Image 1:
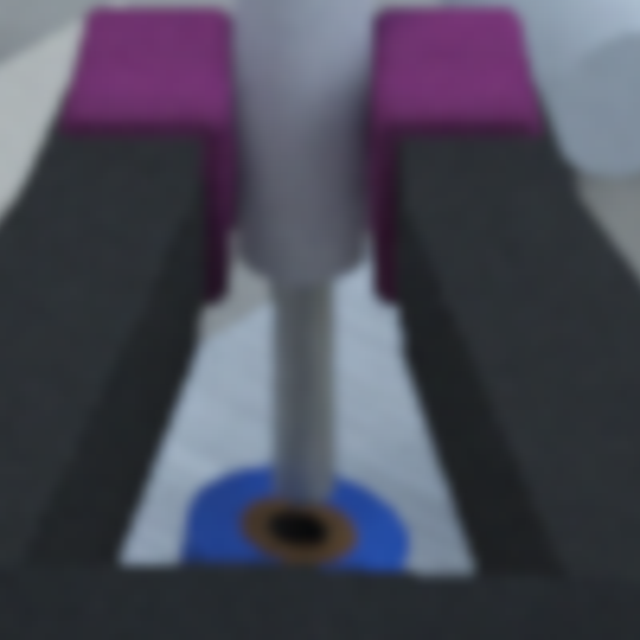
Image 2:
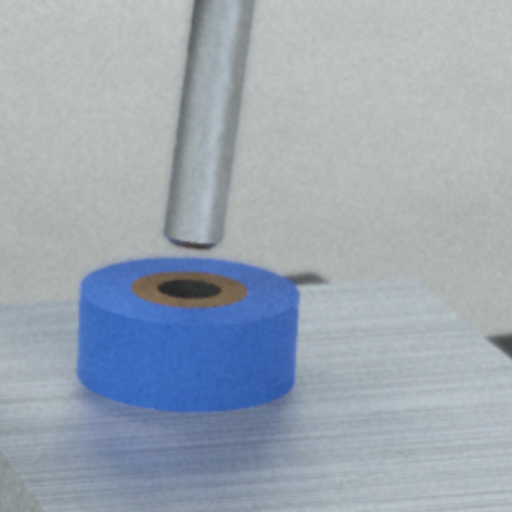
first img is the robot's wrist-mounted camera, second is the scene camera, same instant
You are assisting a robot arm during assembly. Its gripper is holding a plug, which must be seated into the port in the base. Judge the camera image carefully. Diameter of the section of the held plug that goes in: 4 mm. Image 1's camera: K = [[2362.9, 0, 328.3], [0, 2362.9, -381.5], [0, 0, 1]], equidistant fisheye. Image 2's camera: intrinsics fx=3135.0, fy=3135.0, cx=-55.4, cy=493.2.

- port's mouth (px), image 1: (298, 529)
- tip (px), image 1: (304, 492)
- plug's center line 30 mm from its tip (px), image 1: (302, 72)
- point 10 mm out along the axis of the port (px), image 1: (322, 403)
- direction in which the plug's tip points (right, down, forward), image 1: [0.00, 0.97, 0.25]
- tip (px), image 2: (191, 245)
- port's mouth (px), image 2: (189, 289)
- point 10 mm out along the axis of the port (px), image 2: (195, 142)
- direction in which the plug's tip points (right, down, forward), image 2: [-0.11, 0.96, 0.26]
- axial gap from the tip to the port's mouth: 3 mm
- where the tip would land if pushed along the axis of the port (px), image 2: (189, 289)
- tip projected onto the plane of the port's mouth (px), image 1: (297, 529)

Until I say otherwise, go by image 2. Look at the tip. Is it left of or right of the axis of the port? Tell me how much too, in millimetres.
0 mm

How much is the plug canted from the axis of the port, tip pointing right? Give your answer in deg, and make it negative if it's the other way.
-5

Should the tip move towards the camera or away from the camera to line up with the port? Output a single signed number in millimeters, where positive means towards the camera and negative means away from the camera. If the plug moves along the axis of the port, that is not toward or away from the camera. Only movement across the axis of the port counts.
0

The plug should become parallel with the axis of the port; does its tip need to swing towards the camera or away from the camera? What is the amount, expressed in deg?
away, 7°

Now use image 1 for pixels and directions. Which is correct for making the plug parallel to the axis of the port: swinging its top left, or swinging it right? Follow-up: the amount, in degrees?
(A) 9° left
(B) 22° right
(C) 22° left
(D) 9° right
D

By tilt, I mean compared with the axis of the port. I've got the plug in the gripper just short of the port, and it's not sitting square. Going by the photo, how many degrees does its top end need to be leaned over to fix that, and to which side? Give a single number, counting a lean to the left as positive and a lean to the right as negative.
-9°

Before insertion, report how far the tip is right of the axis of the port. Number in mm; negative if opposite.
0
